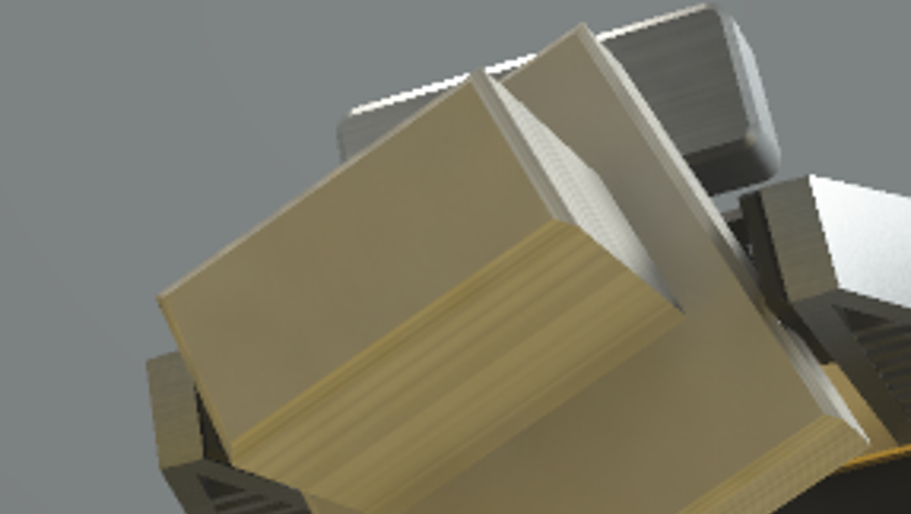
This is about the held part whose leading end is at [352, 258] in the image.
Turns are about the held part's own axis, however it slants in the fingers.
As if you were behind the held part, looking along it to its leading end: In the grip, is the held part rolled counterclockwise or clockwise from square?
clockwise
